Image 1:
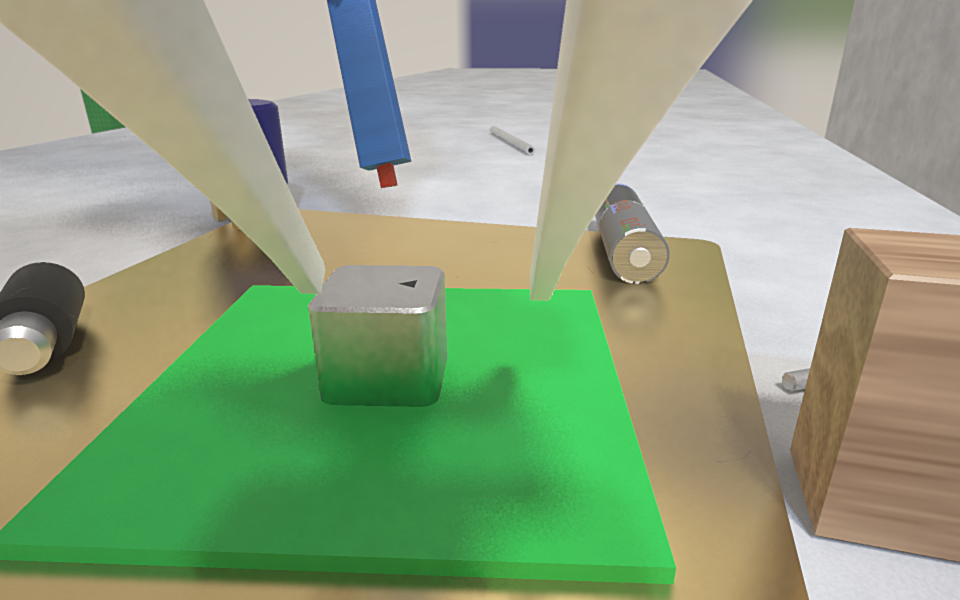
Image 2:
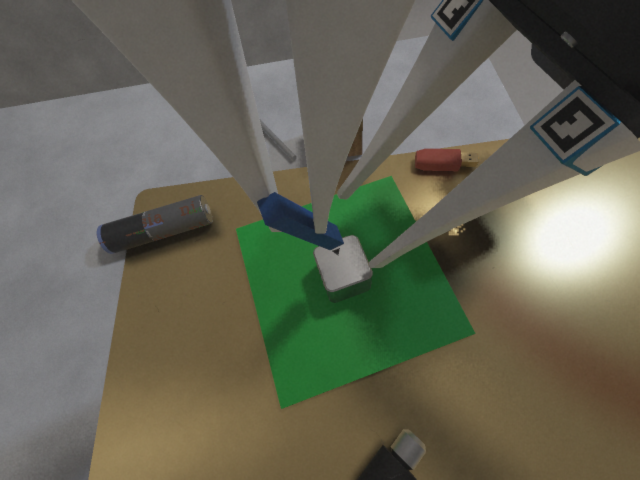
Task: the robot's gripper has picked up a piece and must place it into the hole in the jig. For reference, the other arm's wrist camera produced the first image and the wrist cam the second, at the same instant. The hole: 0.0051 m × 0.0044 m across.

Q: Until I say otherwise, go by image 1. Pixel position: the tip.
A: (390, 186)
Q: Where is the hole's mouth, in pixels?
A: (409, 283)
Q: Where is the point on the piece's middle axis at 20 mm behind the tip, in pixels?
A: (372, 96)
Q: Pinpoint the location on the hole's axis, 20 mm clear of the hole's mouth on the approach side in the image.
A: (405, 202)
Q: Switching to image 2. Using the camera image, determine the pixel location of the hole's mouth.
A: (336, 251)
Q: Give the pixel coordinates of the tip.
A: (335, 239)
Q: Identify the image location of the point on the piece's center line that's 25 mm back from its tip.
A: (320, 232)
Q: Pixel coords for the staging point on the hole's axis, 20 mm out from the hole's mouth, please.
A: (334, 236)
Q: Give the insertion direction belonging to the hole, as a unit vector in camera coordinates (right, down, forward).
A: [0.08, 0.43, 0.90]
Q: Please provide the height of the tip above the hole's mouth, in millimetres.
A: 24
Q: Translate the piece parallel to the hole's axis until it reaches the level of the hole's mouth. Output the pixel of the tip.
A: (338, 256)
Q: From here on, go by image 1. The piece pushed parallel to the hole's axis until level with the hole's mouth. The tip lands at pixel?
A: (397, 283)
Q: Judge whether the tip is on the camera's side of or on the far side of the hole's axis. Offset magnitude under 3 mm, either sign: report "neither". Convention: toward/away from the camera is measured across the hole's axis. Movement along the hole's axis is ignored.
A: neither
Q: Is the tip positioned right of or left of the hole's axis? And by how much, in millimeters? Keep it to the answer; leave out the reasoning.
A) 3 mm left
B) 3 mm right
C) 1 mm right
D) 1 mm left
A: A
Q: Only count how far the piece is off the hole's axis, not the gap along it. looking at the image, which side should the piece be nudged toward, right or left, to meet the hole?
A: right
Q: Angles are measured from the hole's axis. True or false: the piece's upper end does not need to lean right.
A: false
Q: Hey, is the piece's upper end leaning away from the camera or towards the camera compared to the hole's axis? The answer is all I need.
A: away
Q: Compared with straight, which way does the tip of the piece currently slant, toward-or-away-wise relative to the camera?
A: Toward the camera
